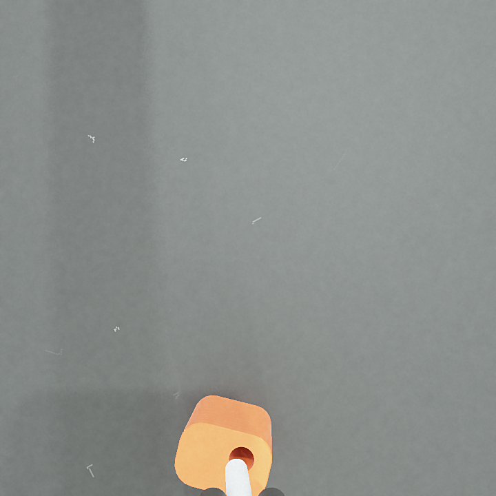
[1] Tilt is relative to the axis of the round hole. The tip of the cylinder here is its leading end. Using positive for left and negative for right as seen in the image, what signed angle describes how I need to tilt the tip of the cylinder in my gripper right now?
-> -6°

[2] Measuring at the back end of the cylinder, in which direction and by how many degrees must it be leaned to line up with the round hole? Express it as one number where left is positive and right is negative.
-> +6°

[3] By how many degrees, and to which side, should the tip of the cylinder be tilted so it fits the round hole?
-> 6° to the right

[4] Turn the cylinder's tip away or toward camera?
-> toward

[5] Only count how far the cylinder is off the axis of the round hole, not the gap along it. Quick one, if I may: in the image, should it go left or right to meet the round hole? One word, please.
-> right

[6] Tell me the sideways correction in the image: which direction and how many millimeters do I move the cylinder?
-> Right, 1 mm
